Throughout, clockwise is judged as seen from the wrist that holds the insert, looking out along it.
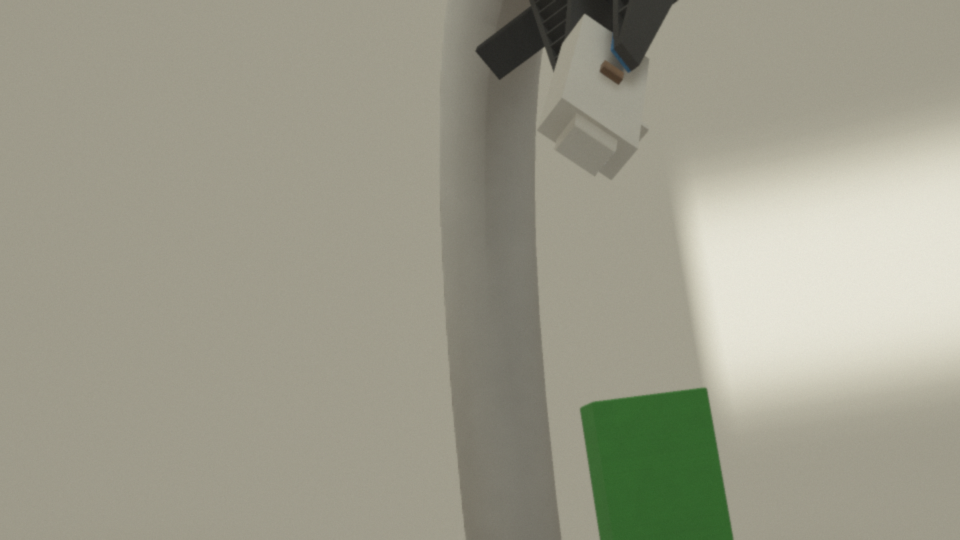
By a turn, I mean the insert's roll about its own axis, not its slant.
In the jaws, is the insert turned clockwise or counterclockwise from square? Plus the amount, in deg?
17° clockwise
